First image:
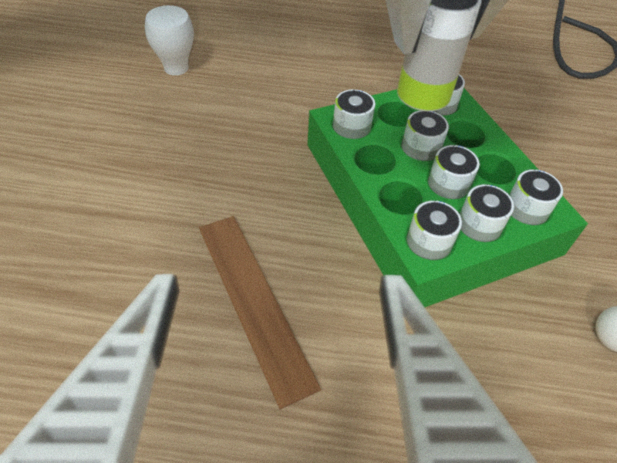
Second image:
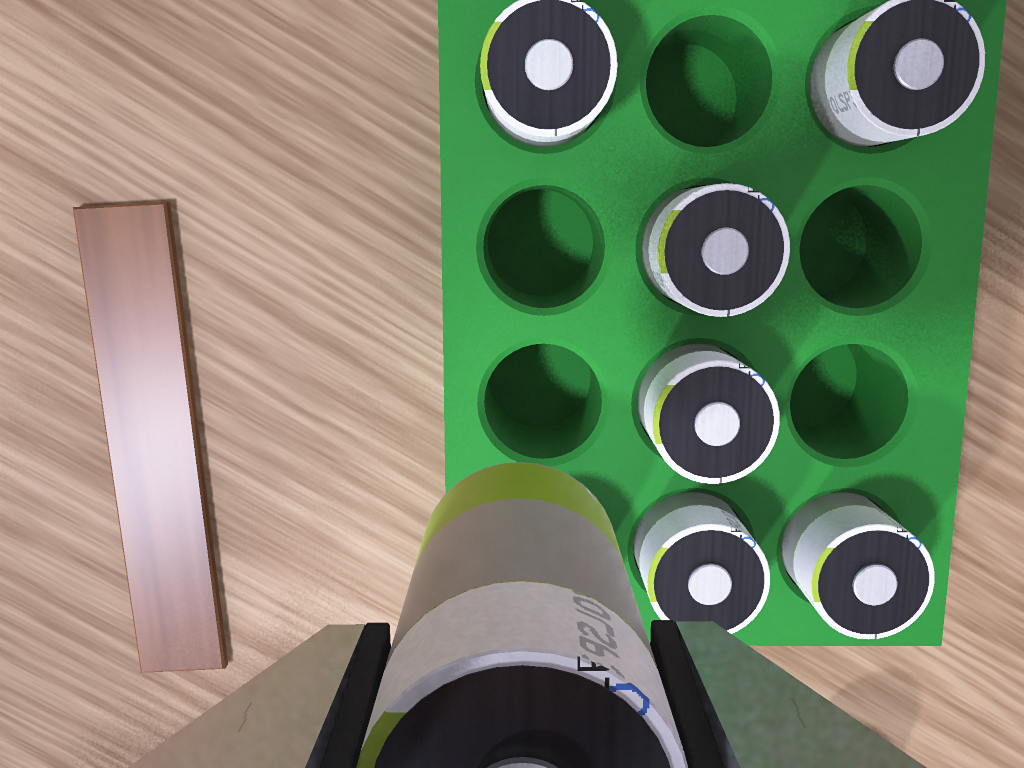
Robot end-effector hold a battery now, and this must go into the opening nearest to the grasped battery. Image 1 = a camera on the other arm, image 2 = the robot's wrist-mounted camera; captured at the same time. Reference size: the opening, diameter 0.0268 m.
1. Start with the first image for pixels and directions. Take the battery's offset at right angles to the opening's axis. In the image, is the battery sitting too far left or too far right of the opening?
Left

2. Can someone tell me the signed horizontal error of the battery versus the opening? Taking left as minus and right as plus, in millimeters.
-2 mm

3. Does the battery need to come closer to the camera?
No.

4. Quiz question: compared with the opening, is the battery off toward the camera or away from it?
Toward it
